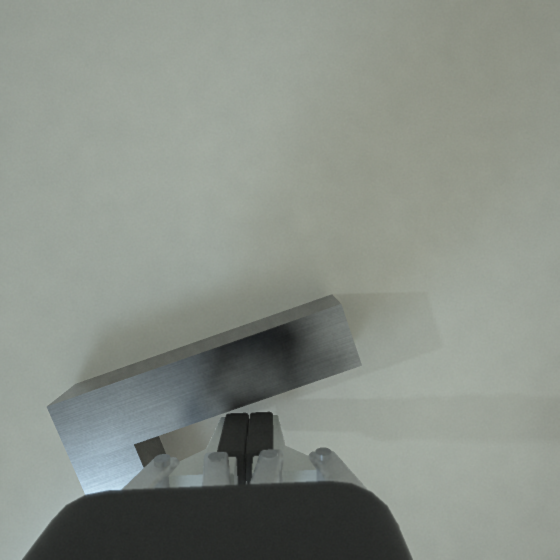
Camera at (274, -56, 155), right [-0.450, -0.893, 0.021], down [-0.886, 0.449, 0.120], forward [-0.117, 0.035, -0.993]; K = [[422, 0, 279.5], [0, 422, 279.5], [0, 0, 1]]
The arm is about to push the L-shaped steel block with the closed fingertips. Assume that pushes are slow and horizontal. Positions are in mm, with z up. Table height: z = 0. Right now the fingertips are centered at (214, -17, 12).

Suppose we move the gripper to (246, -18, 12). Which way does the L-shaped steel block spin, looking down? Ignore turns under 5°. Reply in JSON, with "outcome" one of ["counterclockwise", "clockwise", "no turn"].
{"outcome": "counterclockwise"}

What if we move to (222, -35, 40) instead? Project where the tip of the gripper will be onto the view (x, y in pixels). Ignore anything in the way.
(286, 424)
